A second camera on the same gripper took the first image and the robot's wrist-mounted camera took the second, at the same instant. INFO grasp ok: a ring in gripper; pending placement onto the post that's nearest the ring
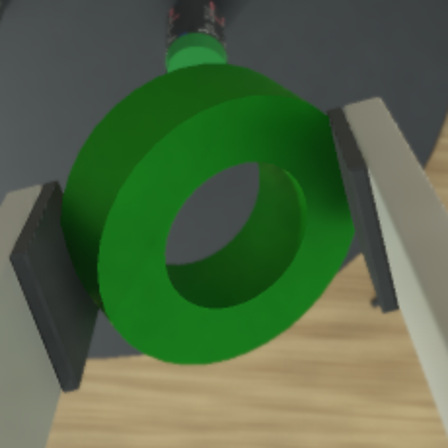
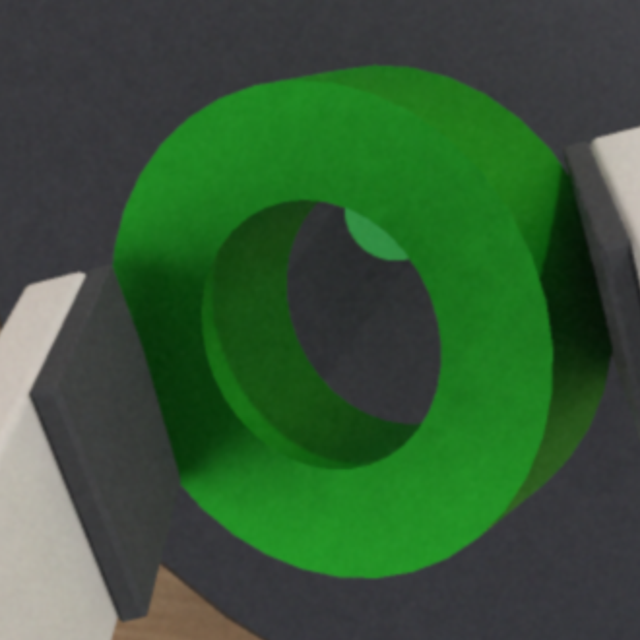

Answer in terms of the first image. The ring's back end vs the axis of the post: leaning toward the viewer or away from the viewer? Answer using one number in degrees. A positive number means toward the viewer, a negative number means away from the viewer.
7
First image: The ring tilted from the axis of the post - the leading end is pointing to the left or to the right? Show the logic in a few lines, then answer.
Leading end at (194, 197)
10 mm back along its center line: (223, 223)
If it were straight, that would be at (195, 235)
The difference has a component of 29.2 px to the right
At about 6.44 px/mm, that's 29.2 / 6.44 = 4.5 mm
Its back end leans asin(4.5 / 10) = 27° that way, so its leading end points to the left
Answer: Left
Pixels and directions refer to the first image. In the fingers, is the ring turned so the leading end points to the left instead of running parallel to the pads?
Yes
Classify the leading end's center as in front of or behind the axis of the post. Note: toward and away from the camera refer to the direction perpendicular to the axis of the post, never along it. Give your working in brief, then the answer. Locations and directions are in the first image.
Leading end at (194, 197), post at (197, 74)
Gap along the axis ≈ 51.6 mm
Pushed straight on, it lands at (190, 49)
Its miss has a component of 25.2 px toward the viewer
Scale that way ≈ 4.28 px/mm
Offset = 25.2 / 4.28 = 5.9 mm
Answer: In front
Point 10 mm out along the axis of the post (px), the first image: (197, 98)
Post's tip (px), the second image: (395, 209)
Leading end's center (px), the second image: (395, 301)
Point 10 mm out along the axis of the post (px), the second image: (393, 214)
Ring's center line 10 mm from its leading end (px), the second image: (343, 324)
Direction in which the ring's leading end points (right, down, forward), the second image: [0.43, -0.23, 0.87]
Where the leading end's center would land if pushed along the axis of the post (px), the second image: (405, 254)
